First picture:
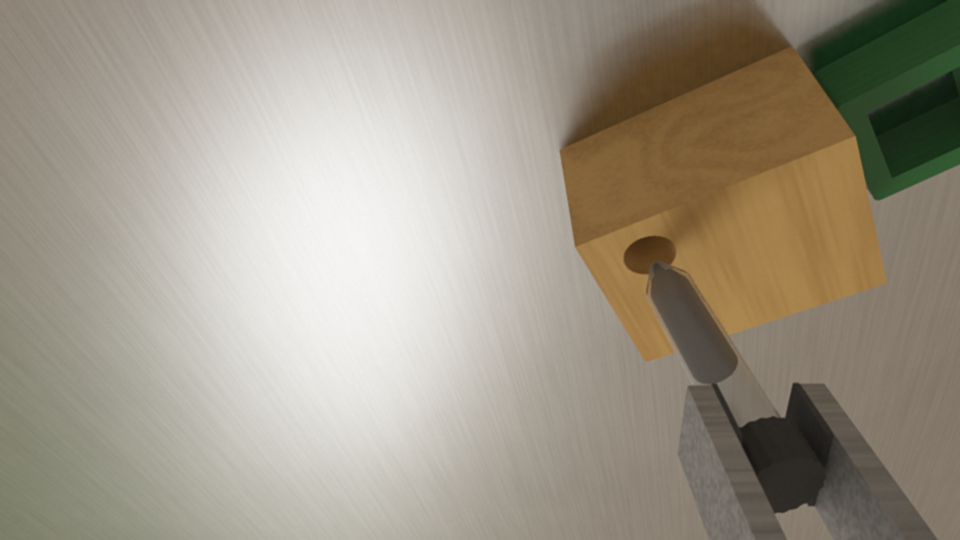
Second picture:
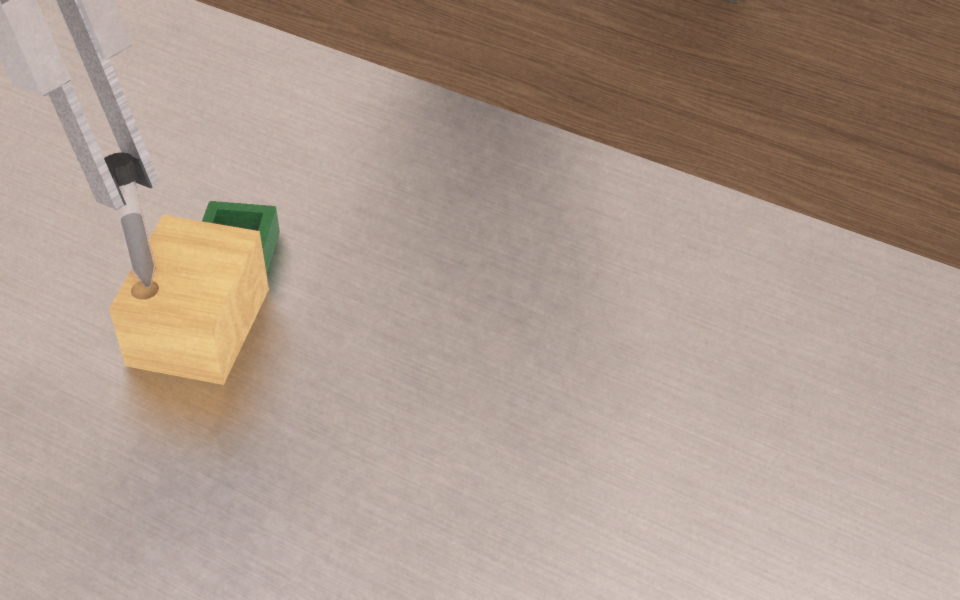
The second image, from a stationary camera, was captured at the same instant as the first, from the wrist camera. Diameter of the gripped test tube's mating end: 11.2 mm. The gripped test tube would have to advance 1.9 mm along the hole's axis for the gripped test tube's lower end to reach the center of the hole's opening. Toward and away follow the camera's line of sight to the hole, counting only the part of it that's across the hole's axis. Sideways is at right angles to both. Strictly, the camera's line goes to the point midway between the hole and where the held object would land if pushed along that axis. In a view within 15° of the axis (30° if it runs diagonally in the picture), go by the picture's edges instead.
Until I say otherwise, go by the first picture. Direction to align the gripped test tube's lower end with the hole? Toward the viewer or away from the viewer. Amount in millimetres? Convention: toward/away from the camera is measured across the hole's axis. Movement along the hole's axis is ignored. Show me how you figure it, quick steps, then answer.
The first picture: tip at (655, 265), hole at (649, 255)
The second picture: tip at (148, 286), hole at (144, 289)
Let g be the gap along the axis, d the offset away from the first picture's camera, and s the offset to the right in the first picture
s ≈ 0.8 mm
In the first picture it looks 2.6 mm out along the axis: 0.7 g + 0.71 d = 2.6
In the second picture it looks 1.0 mm out along the axis: 0.71 g - 0.46 d + 0.53 s = 1.0
Solving: g = 1.9 mm, d = 1.7 mm
Answer: 1.7 mm toward
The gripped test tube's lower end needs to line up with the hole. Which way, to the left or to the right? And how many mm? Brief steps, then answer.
Tip at (655, 265), hole at (649, 255)
Gap along the axis ≈ 1.9 mm
Pushed straight in, it lands at (654, 259)
Its miss has a component of 3.2 px to the right
Scale that way ≈ 4.2 px/mm
Offset = 3.2 / 4.2 = 0.8 mm
Answer: 0.8 mm left
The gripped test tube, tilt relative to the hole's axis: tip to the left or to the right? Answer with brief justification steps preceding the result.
Tip at (655, 265)
50 mm back along its center line: (740, 410)
If it were straight, that would be at (704, 442)
The difference has a component of 42.6 px to the right
At about 5.48 px/mm, that's 42.6 / 5.48 = 7.8 mm
Its rear end leans asin(7.8 / 50) = 9° that way, so its tip points to the left
Answer: left
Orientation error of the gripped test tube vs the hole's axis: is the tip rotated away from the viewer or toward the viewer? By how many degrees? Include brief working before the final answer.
If it were straight, the gripped test tube would be seen about 45° from end-on
It's seen about 38° from end-on
Its rear end leans 45 - 38 = 7° toward the viewer, so its tip points away from the viewer
Answer: 7° away
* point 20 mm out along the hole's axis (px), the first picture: (666, 316)
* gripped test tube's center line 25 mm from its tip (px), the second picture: (137, 241)
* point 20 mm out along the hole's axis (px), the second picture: (137, 259)
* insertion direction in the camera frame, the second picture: [0.00, 0.69, 0.73]
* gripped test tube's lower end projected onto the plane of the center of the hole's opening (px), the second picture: (149, 289)
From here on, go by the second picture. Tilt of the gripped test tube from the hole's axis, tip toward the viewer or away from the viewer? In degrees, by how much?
12° toward
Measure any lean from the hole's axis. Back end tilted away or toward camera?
away
